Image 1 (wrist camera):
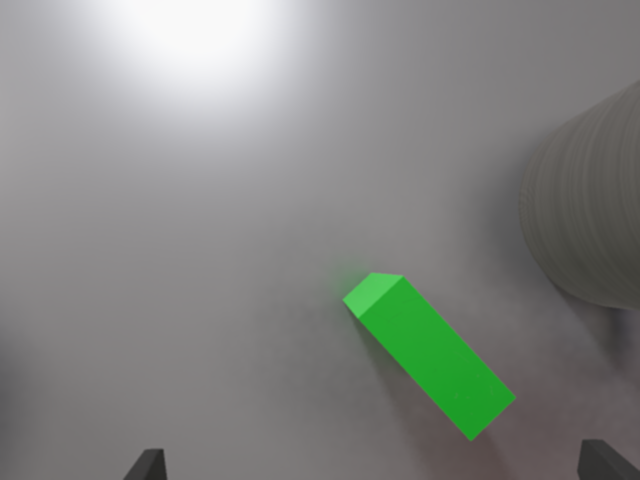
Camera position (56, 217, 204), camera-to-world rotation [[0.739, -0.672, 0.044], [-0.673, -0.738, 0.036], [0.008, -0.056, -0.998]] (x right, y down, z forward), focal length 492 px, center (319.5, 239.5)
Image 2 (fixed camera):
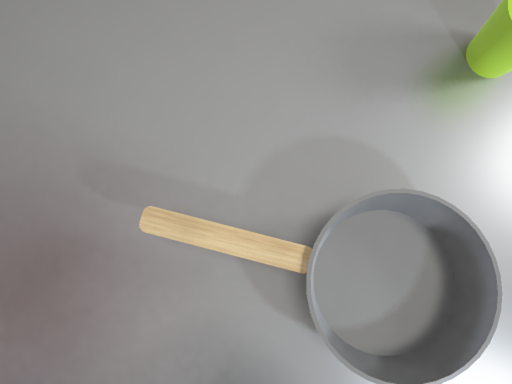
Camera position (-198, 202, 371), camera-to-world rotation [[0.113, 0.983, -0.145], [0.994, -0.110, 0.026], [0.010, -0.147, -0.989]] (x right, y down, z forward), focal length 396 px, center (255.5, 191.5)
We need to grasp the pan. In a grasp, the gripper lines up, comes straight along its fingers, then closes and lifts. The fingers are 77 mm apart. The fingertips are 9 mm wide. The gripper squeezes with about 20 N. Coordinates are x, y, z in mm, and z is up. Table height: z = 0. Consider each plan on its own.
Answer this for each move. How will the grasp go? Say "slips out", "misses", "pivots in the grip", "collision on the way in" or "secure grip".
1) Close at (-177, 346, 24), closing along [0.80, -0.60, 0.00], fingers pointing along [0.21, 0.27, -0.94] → collision on the way in
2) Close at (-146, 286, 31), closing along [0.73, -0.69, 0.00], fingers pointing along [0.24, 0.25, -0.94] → collision on the way in
